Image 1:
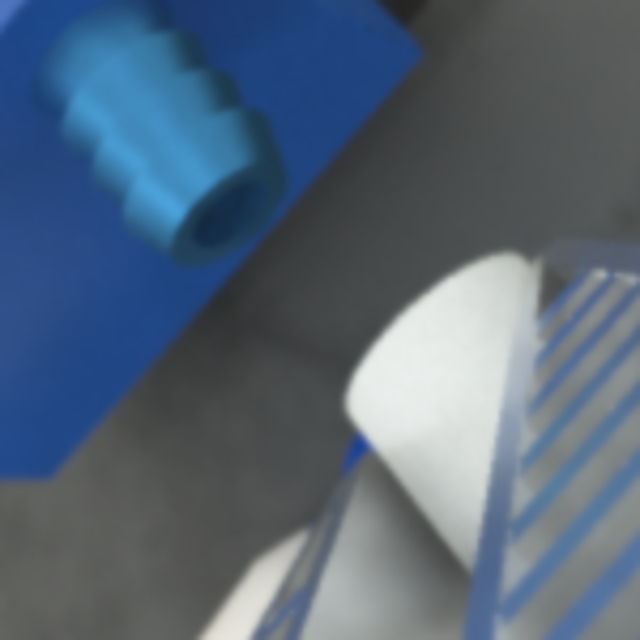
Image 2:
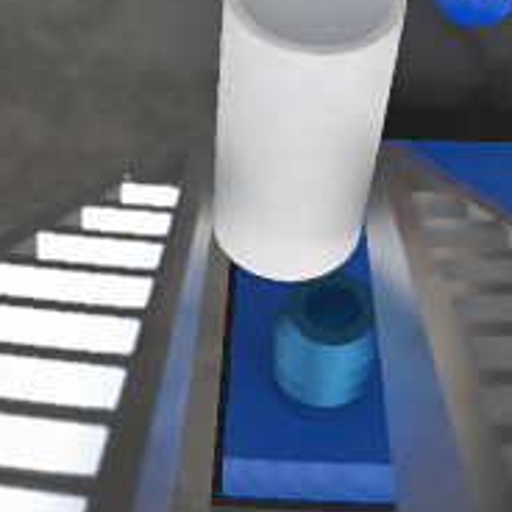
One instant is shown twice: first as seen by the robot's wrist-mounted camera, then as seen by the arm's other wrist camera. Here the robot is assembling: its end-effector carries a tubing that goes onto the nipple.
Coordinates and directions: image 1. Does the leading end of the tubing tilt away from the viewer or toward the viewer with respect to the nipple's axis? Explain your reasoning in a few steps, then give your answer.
If it were straight, the tubing would be seen about 69° from end-on
It's seen about 71° from end-on
Its rear end leans 71 - 69 = 2° away from the viewer, so its leading end points toward the viewer
So: toward

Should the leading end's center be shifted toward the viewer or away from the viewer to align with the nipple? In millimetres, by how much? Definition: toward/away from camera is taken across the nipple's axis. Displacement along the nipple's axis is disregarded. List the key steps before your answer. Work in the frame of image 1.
Image 1: leading end at [437, 335], nipple at [231, 214]
Image 2: leading end at [286, 220], nipple at [332, 307]
Let g be the gap along the axis, d the offset away from image 1's camera, and s the offset to the right in image 1
s ≈ 7.6 mm
In image 1 it looks 20.0 mm out along the axis: 0.88 g + 0.47 d - 0.01 s = 20.0
In image 2 it looks 11.1 mm out along the axis: 0.51 g + 0.85 d + 0.16 s = 11.1
Solving: g = 24.4 mm, d = -3.0 mm
So: away, 3.0 mm

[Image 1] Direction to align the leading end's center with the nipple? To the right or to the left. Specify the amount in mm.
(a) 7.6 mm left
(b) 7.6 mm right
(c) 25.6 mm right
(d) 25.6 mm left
a
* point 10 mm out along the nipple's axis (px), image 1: [289, 288]
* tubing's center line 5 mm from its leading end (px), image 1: [472, 378]
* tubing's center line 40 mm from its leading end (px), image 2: [312, 14]
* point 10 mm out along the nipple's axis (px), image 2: [338, 274]
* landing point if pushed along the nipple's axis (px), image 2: [278, 308]
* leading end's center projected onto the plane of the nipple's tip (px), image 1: [283, 151]
